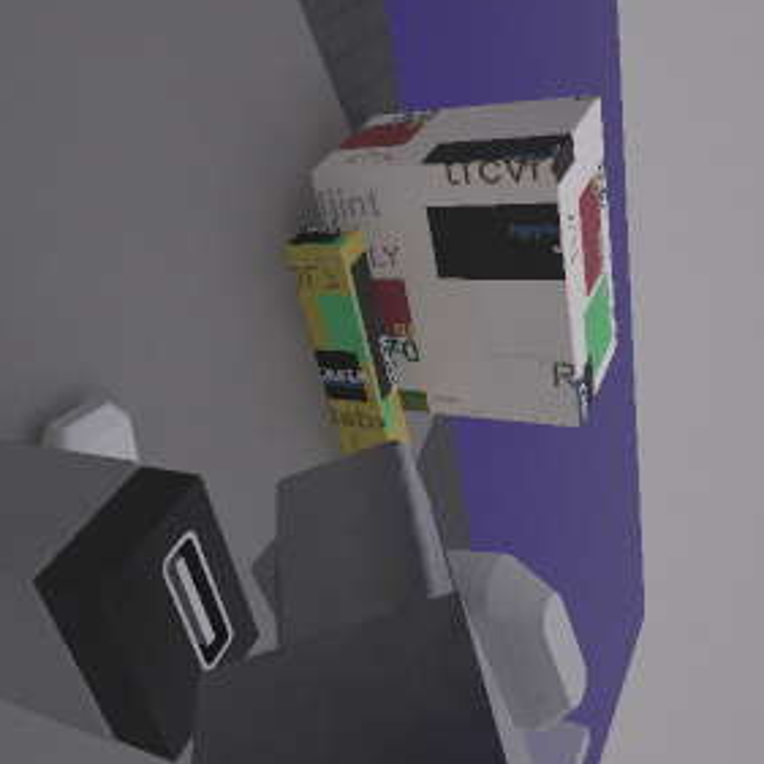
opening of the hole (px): (199, 603)
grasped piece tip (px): (291, 610)
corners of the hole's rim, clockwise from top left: (190, 534), (230, 636), (208, 669), (164, 565)
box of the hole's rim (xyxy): [164, 534, 230, 669]
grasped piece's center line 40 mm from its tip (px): (510, 642)
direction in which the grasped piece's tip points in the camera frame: [-0.76, 0.05, 0.65]
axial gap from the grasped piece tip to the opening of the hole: 21.5 mm
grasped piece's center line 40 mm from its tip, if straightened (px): (522, 668)
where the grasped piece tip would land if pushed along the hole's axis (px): (191, 586)
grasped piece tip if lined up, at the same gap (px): (297, 628)
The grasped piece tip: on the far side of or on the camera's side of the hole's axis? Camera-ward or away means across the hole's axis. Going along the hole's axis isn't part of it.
camera's side
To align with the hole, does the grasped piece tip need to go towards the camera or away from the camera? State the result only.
away
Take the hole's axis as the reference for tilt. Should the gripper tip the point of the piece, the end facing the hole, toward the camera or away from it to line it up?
Toward the camera
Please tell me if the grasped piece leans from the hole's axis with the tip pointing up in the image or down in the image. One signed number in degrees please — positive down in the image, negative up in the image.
4
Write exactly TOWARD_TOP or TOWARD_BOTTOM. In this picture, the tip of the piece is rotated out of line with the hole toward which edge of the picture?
TOWARD_BOTTOM
